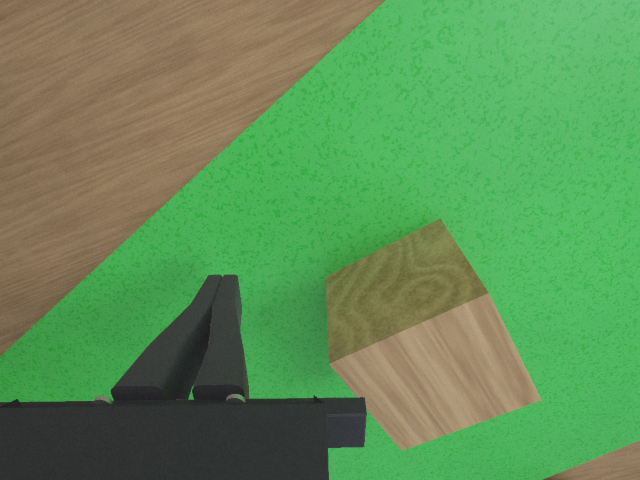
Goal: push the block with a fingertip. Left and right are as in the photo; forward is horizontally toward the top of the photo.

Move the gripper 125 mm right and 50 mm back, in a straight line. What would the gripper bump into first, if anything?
The block
